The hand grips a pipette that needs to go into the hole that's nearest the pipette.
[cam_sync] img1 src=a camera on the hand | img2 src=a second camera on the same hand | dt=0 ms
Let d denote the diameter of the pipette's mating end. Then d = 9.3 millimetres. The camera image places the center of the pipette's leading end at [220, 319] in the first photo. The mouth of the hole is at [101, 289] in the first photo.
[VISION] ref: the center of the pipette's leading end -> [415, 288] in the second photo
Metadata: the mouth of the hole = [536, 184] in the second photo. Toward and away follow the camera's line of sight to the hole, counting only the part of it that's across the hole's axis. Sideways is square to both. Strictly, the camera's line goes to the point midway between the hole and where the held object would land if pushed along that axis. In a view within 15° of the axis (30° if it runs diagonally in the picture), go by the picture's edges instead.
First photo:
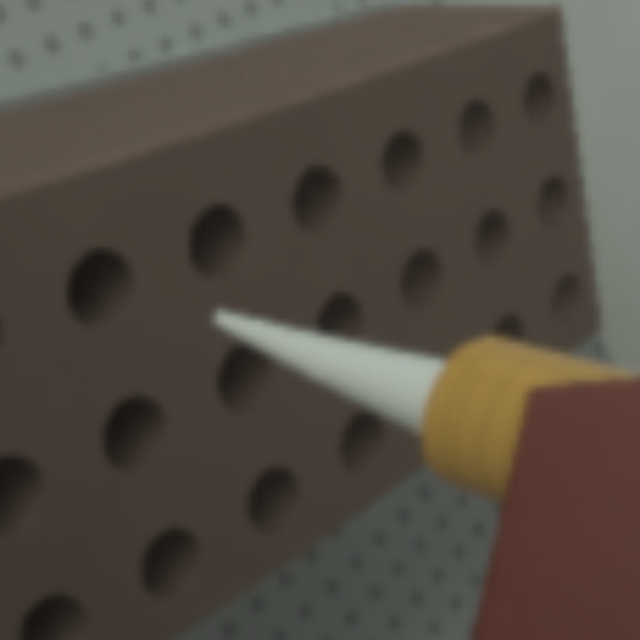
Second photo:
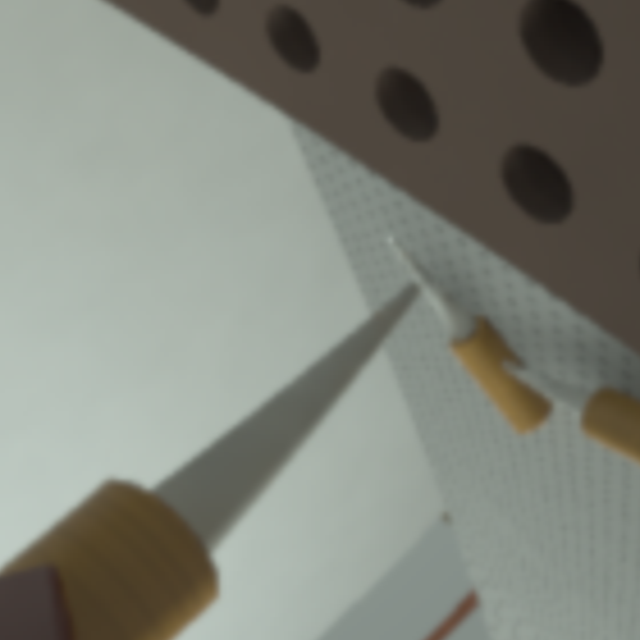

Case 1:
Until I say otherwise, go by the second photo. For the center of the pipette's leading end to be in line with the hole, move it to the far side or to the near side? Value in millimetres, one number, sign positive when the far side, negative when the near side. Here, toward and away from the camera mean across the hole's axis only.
-0.4
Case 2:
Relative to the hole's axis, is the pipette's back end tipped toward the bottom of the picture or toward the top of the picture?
Down
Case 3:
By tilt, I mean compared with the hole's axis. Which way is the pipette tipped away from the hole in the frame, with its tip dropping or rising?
rising
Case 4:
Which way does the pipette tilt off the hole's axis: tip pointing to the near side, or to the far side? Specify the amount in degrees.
Far side, 5.0°
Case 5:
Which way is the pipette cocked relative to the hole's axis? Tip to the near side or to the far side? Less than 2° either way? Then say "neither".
Far side
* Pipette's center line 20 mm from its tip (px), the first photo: [329, 361]
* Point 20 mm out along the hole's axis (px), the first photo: [200, 317]
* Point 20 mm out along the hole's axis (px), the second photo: [437, 273]
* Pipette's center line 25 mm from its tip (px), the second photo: [276, 431]
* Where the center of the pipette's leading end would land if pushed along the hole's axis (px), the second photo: [533, 184]
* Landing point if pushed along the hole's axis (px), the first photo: [103, 287]
